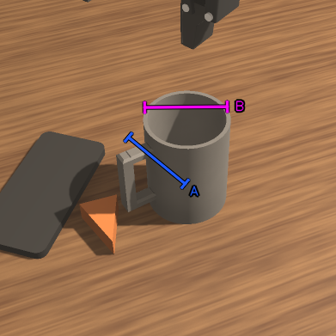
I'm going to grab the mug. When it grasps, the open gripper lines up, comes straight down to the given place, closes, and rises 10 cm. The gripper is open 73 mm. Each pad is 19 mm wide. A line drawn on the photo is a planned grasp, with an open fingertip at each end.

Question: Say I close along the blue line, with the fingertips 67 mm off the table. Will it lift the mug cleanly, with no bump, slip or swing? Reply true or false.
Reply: true
